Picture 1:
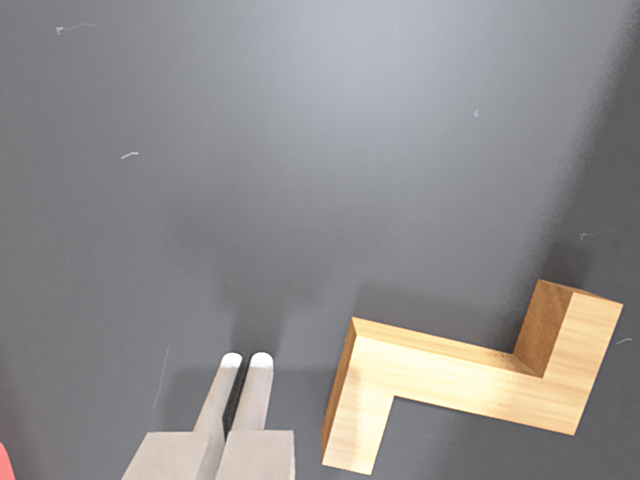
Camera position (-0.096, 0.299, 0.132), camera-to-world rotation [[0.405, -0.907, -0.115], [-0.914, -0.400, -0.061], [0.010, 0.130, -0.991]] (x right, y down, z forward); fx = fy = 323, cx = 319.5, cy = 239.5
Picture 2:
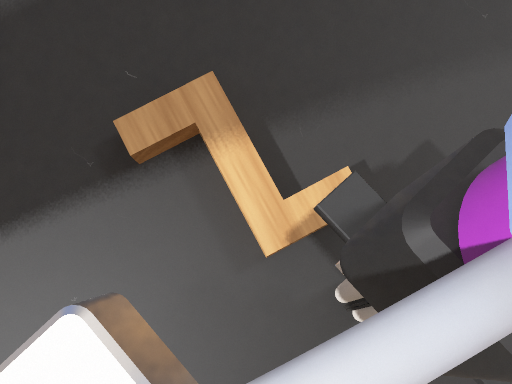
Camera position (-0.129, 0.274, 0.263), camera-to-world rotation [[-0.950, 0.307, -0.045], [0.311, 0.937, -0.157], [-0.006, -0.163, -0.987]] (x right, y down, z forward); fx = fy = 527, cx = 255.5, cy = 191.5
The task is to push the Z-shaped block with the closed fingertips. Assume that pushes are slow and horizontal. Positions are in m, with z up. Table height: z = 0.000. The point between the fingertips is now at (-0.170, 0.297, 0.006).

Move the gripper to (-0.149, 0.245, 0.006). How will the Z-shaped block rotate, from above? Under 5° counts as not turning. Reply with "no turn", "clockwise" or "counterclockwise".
no turn

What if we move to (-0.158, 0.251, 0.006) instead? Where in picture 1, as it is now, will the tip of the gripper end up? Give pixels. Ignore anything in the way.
(362, 383)
